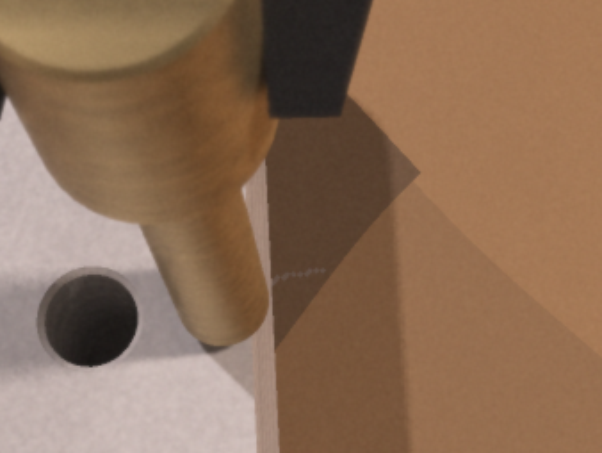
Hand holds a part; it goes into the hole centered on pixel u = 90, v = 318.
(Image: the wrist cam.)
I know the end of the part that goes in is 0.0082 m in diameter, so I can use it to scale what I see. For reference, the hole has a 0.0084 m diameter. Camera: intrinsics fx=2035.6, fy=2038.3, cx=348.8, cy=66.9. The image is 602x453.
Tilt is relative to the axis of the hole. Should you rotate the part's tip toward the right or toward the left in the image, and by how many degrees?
Toward the right, 2°
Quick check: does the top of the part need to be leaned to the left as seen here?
Yes.
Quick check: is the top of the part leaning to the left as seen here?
No.
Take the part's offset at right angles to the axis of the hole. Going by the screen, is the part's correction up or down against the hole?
The correction is down on the screen.
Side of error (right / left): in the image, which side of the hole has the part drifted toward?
Right
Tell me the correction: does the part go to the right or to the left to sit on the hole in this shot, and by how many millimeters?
To the left, 12.1 millimeters
